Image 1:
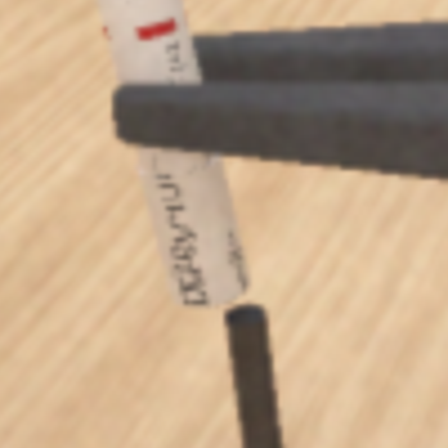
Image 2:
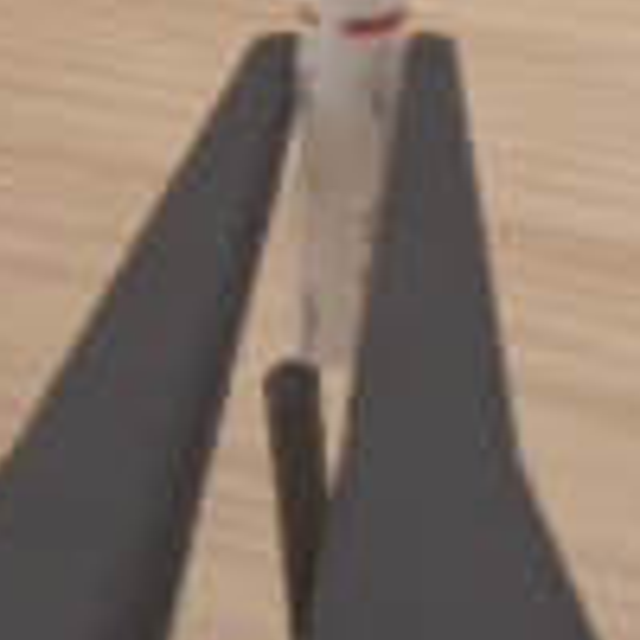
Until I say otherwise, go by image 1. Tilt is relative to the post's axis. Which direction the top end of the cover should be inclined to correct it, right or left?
It should be inclined to the right.
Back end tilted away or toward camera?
away
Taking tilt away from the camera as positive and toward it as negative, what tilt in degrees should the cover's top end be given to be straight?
-6°
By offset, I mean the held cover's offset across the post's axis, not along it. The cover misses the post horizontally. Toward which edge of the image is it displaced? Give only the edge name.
left
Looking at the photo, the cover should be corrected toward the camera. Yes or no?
Yes
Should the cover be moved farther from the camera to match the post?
No
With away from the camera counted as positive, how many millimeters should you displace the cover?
-4.6 mm
